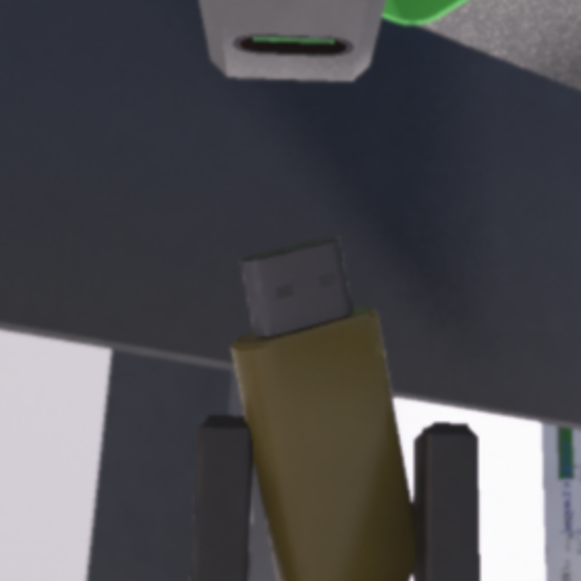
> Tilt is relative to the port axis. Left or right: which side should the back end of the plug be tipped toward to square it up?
Left
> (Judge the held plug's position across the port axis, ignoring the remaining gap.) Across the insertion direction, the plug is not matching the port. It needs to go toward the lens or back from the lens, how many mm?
Back from the lens, 1.5 mm.
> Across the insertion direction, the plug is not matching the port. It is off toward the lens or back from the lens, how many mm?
Toward the lens, 1.5 mm.
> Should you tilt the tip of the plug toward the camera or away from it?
away
